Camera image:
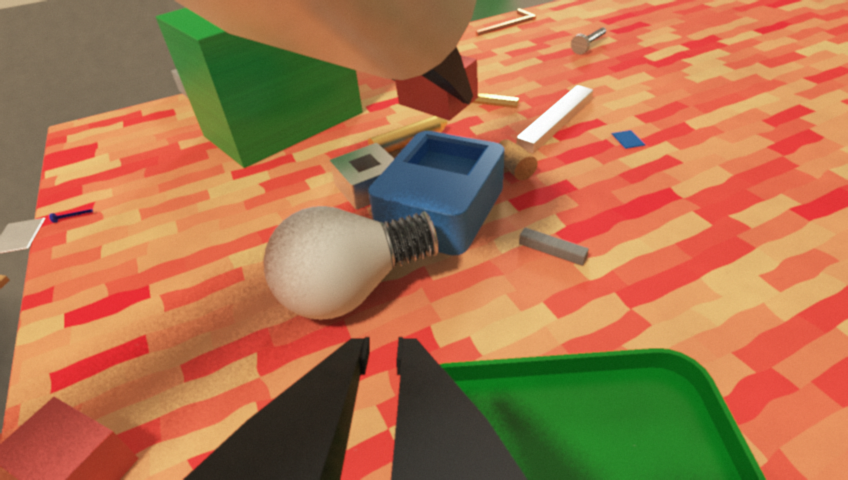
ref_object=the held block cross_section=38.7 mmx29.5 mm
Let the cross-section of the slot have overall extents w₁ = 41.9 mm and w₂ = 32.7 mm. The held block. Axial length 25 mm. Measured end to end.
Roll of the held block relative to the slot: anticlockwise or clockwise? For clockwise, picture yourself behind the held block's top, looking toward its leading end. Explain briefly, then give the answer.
Across its leading end, its midline runs from (413, 93) to (464, 109)
Matched to the slot, that would run from (409, 97) to (467, 105)
So it's rolled about 13° clockwise
Final answer: Clockwise

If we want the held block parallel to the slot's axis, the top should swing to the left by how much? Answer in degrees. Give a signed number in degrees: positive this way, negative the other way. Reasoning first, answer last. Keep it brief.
Leading end at (438, 101)
10 mm back along its center line: (436, 86)
If it were straight, that would be at (437, 85)
The difference has a component of 0.6 px to the left
At about 1.68 px/mm, that's 0.6 / 1.68 = 0.4 mm
Its top leans asin(0.4 / 10) = 2° that way, so its leading end points to the right
Final answer: -2
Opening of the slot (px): (446, 153)
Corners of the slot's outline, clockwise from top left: (427, 135), (485, 146), (466, 173), (406, 160)
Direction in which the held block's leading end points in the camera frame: [0.10, 0.70, 0.70]
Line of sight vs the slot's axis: 58 deg
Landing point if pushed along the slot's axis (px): (440, 152)
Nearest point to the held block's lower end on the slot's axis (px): (444, 102)
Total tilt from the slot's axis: 4 deg
